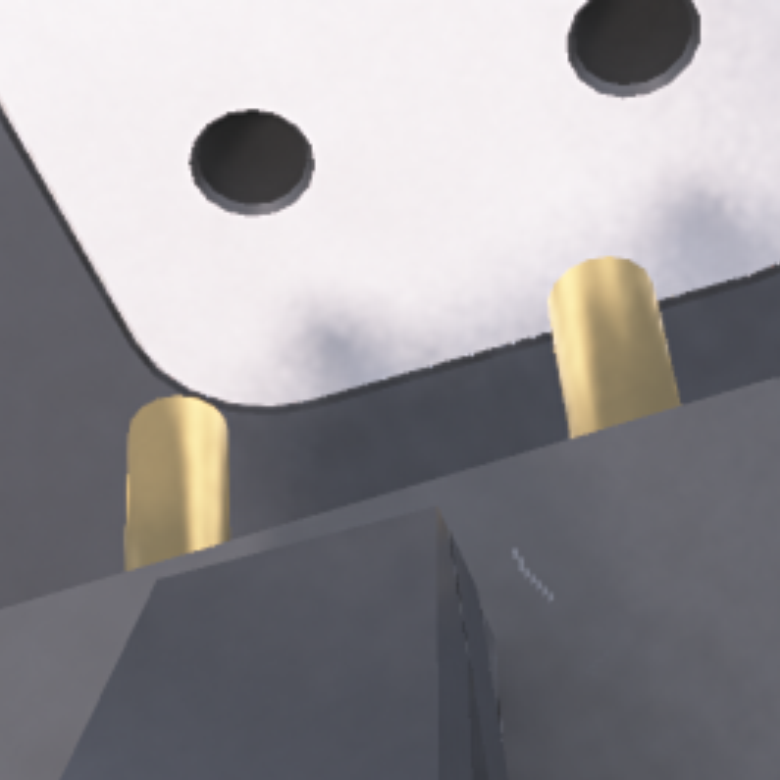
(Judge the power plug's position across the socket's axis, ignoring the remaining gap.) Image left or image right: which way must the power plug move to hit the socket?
Image right

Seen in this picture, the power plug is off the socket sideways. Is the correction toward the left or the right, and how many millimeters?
Toward the right, 3.0 mm

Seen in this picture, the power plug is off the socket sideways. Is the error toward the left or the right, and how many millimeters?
Toward the left, 3.0 mm

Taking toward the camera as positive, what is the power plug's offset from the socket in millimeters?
-0.7 mm

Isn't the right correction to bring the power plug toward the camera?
Yes

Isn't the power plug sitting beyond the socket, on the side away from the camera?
Yes

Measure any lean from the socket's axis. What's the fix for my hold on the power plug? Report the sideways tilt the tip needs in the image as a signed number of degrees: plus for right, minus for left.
2°

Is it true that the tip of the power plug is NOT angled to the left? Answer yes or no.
no
